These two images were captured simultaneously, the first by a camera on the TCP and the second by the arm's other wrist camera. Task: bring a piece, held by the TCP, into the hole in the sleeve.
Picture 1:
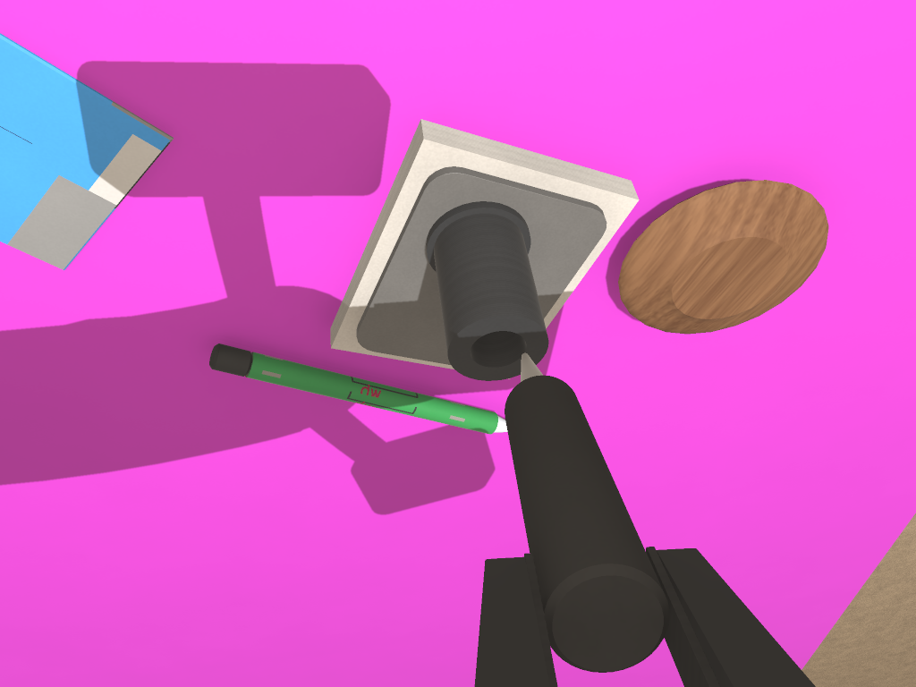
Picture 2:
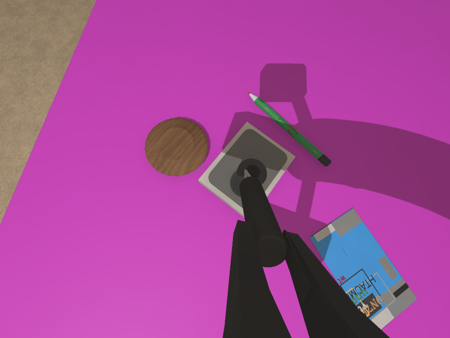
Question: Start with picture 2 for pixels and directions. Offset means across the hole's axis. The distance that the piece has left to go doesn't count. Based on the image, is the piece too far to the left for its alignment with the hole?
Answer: Yes

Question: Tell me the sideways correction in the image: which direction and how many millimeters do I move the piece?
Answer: Right, 6.3 mm

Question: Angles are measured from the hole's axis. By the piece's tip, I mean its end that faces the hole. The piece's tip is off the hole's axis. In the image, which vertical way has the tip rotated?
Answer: Up

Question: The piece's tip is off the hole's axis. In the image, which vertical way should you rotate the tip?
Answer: Down

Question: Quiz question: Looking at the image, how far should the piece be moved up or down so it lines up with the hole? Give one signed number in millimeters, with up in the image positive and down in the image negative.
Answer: -1.2 mm

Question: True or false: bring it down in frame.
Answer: True

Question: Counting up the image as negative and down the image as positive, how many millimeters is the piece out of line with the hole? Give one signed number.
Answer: -1.2 mm

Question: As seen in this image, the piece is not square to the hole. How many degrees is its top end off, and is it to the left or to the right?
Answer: 3 degrees, to the left

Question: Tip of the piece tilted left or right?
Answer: Right
